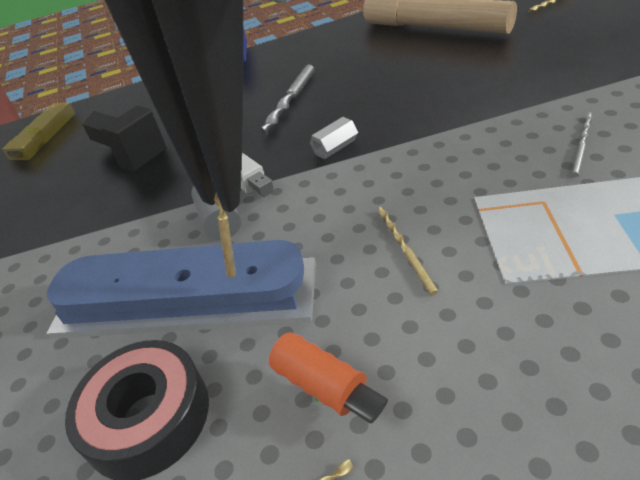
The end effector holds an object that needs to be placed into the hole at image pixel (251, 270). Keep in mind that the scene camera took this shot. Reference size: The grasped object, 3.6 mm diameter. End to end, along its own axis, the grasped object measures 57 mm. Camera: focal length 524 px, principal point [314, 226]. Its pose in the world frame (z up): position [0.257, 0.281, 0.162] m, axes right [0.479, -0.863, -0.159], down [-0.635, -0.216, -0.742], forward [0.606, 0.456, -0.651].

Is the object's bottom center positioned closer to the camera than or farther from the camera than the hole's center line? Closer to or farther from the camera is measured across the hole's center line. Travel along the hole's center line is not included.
closer
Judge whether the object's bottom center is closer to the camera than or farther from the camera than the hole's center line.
closer
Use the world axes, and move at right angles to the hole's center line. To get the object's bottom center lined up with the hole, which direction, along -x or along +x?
+x
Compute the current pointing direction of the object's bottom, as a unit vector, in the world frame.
[-0.22, 0.01, -0.98]
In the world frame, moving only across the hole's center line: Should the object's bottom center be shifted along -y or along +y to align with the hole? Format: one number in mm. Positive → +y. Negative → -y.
0.2
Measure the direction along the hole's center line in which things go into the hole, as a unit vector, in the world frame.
[0.00, 0.00, -1.00]
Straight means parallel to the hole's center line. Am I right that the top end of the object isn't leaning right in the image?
No
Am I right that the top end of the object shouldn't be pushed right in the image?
Yes
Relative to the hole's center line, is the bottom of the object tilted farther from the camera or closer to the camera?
closer
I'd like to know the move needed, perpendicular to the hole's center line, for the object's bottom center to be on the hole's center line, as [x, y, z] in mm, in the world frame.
[10.7, 0.2, 0.0]
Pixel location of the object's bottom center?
[231, 275]
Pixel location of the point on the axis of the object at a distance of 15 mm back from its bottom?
[226, 241]
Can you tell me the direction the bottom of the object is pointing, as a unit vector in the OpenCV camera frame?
[0.04, 0.86, 0.51]
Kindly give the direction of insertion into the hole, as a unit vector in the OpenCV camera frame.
[0.16, 0.74, 0.65]
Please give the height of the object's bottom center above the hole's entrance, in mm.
7.7
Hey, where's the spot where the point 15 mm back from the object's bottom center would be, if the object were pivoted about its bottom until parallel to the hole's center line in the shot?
[220, 247]
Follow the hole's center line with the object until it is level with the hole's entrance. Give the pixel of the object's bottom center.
[236, 289]
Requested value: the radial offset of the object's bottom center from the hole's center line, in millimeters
10.7
